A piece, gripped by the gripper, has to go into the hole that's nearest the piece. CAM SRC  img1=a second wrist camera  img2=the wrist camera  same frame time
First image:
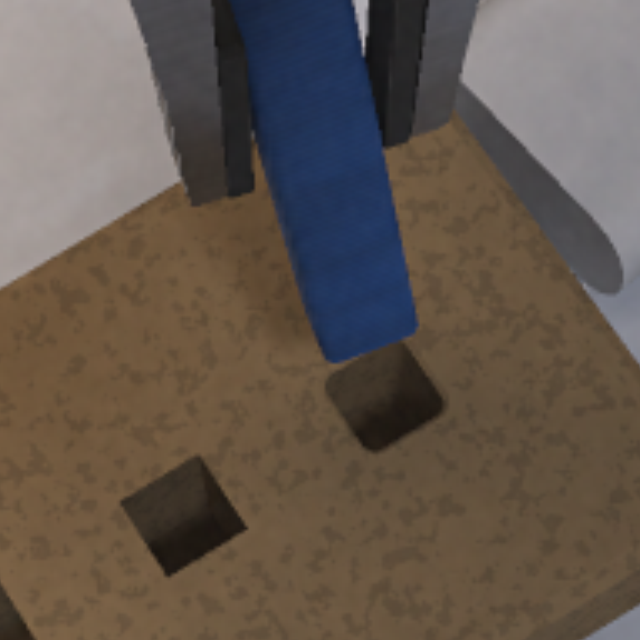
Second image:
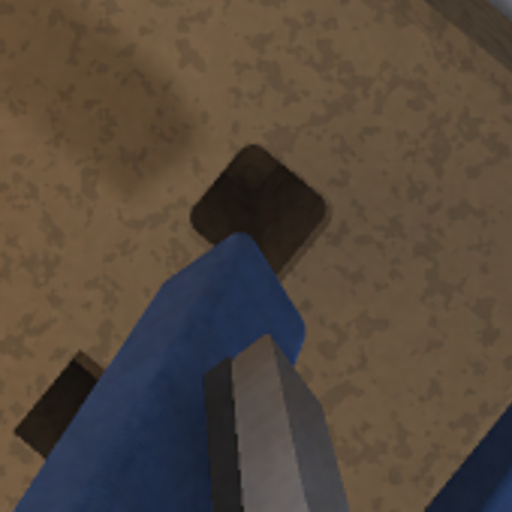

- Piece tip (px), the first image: [360, 315]
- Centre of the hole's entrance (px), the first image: [384, 393]
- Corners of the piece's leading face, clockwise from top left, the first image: [299, 296], [391, 261], [422, 334], [327, 369]
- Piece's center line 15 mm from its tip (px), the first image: [324, 171]
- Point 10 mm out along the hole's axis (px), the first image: [390, 341]
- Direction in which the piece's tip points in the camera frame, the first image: [0.24, 0.41, 0.88]
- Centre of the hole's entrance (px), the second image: [258, 216]
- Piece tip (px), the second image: [232, 310]
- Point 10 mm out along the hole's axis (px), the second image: [270, 296]
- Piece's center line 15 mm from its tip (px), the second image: [178, 416]
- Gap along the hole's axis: 12 mm
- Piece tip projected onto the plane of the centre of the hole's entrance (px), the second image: [222, 211]
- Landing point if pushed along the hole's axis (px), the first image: [355, 380]
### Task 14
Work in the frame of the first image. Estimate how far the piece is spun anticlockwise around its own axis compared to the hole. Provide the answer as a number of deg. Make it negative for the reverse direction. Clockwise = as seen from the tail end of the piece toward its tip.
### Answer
-14
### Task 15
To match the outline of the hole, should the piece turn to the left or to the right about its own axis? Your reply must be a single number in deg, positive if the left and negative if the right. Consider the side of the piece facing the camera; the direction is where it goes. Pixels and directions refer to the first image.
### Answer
-14
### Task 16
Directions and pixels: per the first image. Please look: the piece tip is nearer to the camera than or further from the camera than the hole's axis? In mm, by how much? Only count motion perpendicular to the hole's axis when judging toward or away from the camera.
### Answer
Further, 1 mm
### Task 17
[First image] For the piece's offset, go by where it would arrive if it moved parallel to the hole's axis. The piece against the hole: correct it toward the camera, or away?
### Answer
toward the camera
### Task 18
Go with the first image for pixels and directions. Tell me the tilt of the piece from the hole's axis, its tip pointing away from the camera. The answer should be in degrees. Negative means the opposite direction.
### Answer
-13
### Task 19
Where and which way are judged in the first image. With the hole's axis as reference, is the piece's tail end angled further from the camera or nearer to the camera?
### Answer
Further
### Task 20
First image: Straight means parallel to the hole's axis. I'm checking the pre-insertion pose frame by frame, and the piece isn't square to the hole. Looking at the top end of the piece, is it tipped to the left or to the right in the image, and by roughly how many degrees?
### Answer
To the left, about 12°
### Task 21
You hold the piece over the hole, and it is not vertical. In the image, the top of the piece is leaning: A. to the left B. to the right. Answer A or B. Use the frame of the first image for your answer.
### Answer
A
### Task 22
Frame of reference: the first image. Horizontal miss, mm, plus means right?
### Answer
-2 mm
